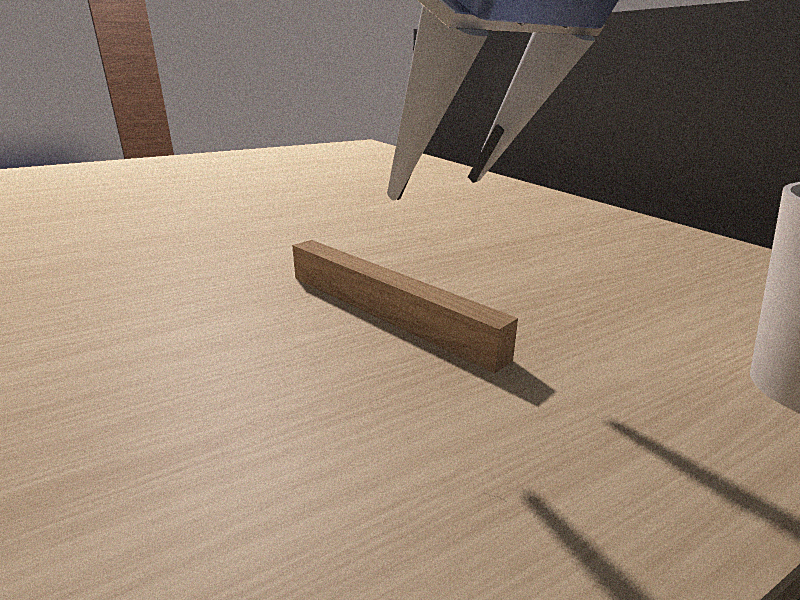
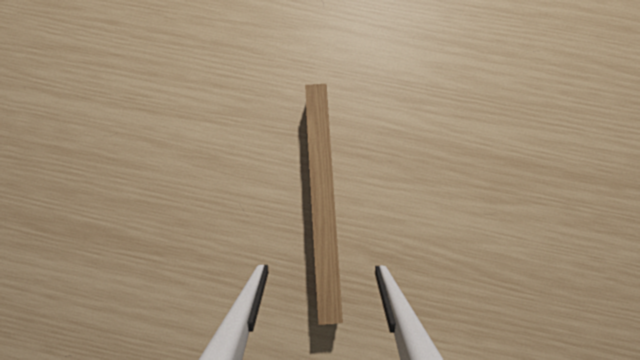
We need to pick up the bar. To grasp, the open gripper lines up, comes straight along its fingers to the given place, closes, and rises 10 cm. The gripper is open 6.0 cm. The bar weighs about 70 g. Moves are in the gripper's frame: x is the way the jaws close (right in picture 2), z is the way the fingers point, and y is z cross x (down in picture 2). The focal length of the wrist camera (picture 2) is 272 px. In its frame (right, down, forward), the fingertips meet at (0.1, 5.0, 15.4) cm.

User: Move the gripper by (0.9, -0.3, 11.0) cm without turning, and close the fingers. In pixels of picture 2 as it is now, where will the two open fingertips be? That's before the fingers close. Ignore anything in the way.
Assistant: (299, 185) and (363, 186)

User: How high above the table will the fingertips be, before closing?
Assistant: 0.6 cm

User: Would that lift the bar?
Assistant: Yes
